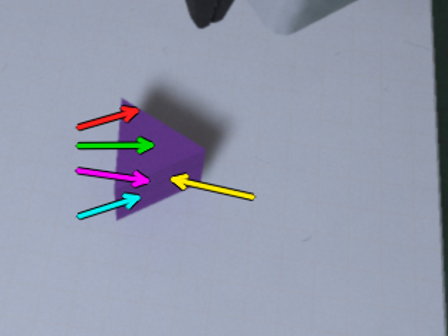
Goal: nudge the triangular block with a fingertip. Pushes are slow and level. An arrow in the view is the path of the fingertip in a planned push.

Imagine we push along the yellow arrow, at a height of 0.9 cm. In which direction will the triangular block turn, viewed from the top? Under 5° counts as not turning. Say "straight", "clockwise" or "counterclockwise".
counterclockwise
